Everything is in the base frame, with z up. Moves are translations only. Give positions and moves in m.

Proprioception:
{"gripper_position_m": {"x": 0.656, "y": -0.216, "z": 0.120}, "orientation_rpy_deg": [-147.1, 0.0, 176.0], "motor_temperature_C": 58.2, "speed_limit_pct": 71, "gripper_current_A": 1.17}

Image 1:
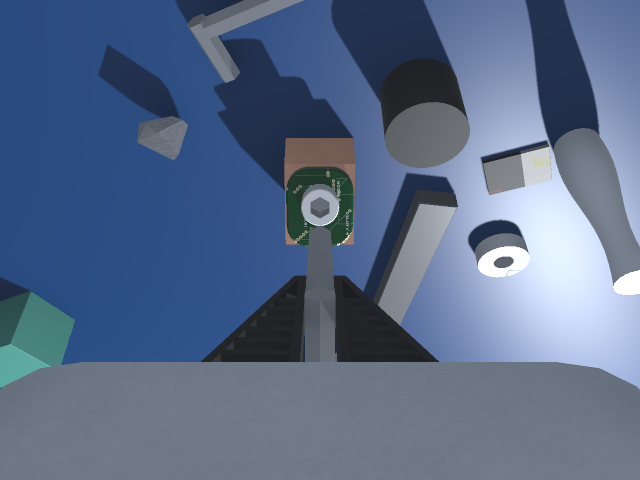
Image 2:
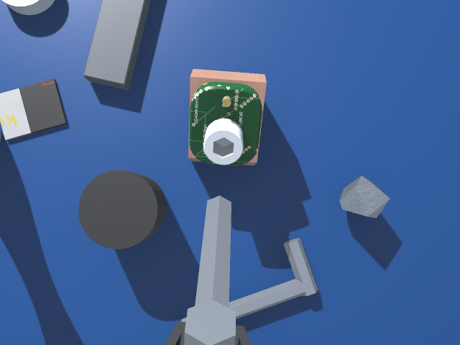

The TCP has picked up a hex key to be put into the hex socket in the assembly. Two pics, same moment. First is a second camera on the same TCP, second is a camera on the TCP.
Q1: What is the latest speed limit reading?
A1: 71%
